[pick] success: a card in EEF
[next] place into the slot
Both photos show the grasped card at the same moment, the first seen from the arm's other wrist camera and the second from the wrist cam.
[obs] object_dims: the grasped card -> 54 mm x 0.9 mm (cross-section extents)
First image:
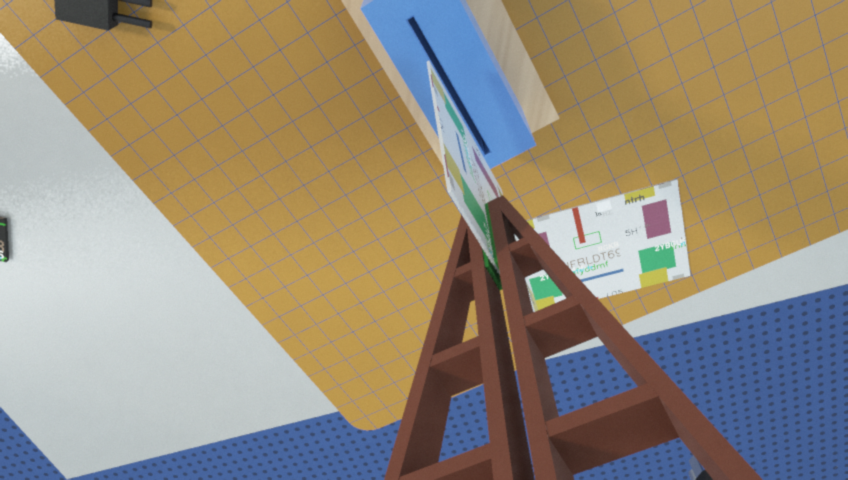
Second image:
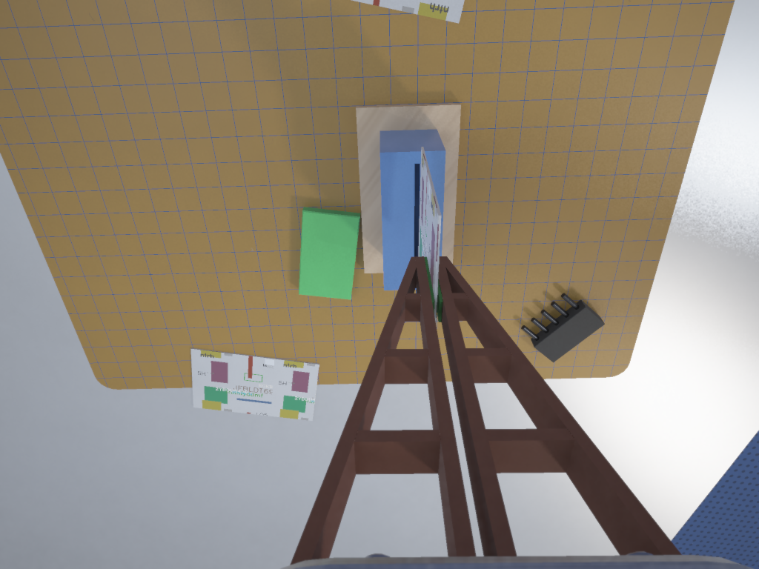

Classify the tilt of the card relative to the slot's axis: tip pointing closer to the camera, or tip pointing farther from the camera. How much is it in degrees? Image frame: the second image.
3° farther

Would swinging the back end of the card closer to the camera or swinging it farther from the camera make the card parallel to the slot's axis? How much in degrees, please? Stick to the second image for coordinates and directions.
3° farther

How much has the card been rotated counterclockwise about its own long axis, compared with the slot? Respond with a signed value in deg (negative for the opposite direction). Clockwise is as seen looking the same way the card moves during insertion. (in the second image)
-1

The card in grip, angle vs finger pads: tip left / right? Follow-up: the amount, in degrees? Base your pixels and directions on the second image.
1° right

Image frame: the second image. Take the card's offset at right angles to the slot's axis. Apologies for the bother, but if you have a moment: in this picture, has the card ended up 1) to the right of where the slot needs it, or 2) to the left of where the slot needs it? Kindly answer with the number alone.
1

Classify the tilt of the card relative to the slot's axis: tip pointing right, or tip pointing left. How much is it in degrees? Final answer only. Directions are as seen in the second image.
1° right

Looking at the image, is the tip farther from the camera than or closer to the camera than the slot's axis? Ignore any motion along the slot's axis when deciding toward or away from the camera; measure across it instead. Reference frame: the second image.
closer

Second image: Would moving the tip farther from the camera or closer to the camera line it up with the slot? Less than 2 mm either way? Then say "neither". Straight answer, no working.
farther
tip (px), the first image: [466, 129]
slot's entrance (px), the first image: [451, 90]
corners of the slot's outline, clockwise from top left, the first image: [407, 20], [413, 16], [490, 152], [485, 155]
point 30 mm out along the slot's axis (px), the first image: [454, 120]
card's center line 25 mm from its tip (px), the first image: [474, 161]
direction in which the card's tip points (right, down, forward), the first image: [-0.05, -0.55, 0.84]
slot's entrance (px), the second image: [416, 220]
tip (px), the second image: [420, 207]
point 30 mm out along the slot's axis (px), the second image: [421, 249]
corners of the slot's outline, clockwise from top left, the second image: [414, 164], [420, 164], [418, 271], [414, 271]
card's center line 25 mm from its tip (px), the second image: [423, 227]
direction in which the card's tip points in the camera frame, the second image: [0.02, -0.46, 0.89]
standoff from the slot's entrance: 10.9 mm
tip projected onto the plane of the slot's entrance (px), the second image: [418, 198]
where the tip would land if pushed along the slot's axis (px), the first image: [464, 117]

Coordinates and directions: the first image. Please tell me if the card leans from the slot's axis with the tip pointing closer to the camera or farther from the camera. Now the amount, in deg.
3° closer

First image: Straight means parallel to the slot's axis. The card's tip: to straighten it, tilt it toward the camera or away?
Away, by 3°.
